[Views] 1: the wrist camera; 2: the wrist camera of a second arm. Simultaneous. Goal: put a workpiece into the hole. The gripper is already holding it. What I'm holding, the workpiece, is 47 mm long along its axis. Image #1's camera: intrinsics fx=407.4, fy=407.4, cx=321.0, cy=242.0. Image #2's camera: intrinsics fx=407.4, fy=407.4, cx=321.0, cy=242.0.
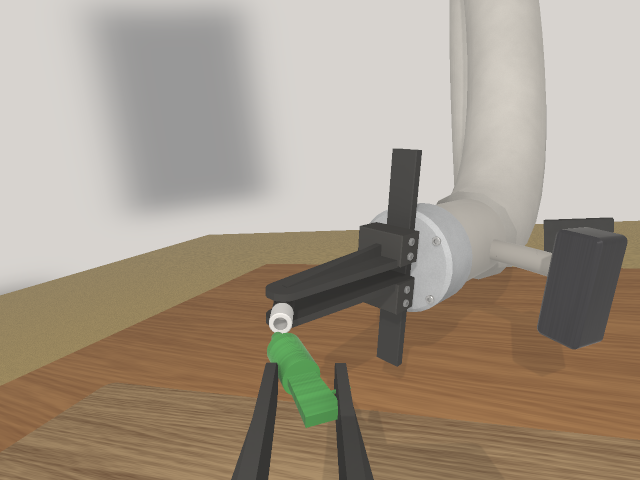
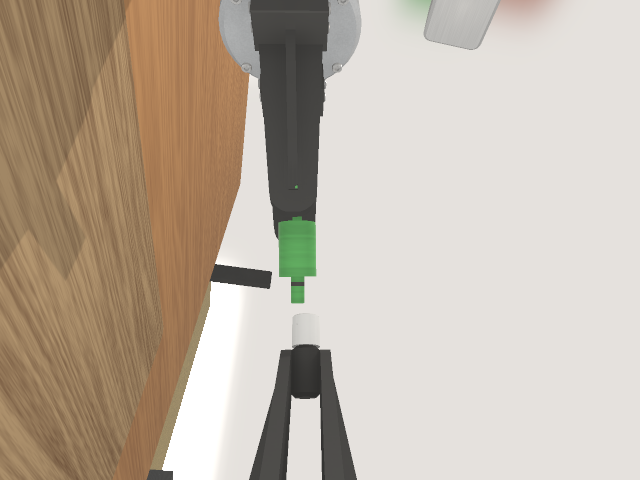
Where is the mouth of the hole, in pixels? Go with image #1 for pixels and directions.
(280, 324)
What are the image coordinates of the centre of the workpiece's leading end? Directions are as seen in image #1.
(277, 337)
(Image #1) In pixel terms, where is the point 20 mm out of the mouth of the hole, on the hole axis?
(275, 351)
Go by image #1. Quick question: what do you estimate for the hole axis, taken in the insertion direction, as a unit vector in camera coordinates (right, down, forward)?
[-0.02, -0.27, 0.96]
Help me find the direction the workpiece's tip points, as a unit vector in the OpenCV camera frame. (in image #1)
[-0.38, -0.27, 0.88]
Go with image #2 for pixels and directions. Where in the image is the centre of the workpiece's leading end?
(297, 303)
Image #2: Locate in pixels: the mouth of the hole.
(306, 316)
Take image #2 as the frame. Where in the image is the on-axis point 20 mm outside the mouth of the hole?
(306, 261)
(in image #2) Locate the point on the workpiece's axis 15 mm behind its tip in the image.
(297, 258)
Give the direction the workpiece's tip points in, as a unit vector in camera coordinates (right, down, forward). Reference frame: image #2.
[0.01, 1.00, -0.08]
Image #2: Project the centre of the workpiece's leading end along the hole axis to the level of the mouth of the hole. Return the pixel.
(297, 317)
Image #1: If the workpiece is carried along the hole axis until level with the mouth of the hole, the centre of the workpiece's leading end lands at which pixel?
(278, 330)
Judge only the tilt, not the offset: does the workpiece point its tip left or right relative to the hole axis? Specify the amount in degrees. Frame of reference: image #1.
left, 21°
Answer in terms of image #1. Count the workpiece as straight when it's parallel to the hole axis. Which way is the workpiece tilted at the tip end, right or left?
Left
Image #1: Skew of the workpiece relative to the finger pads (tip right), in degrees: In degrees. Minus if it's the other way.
-22
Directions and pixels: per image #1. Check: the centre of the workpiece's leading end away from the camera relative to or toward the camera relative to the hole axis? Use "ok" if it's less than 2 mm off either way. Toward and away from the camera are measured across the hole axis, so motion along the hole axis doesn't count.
away
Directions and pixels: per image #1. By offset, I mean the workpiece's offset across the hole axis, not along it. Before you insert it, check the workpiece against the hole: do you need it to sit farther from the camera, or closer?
Closer
